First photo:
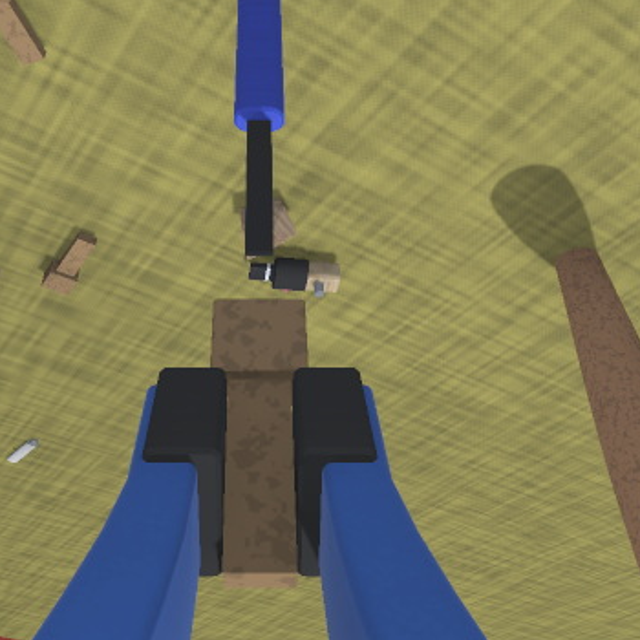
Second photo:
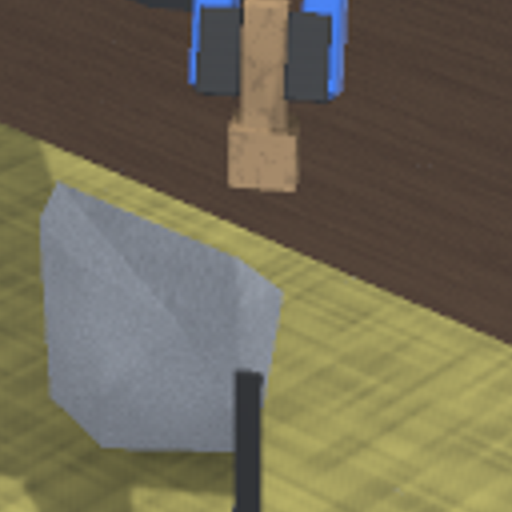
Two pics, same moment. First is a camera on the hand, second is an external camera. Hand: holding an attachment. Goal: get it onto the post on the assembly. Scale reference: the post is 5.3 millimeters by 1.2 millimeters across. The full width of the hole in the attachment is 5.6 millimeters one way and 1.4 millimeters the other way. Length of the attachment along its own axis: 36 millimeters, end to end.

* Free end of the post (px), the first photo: (259, 255)
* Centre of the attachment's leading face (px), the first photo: (259, 316)
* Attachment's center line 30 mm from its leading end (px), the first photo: (259, 526)
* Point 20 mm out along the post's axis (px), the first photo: (259, 345)
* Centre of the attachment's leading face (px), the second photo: (264, 180)
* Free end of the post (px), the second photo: (248, 371)
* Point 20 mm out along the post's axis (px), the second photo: (249, 273)
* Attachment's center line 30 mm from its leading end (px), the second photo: (266, 32)
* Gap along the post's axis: 28.8 mm
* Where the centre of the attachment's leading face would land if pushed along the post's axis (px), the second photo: (262, 317)
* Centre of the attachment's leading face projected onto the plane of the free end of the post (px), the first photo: (259, 176)
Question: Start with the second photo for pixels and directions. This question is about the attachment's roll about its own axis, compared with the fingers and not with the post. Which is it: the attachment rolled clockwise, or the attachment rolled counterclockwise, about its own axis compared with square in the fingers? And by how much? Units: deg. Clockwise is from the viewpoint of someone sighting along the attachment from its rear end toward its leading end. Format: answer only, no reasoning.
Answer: 0 degrees
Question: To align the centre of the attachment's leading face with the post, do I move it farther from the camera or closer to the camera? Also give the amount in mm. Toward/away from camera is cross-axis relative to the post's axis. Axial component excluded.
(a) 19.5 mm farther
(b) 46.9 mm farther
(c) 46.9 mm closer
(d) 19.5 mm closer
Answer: d
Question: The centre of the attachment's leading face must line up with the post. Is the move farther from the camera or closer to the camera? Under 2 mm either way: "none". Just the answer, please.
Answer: Closer
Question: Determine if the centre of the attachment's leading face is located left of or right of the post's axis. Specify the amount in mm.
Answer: Right, 2.5 mm
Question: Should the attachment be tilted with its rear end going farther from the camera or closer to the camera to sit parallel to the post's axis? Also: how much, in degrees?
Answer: 0 degrees
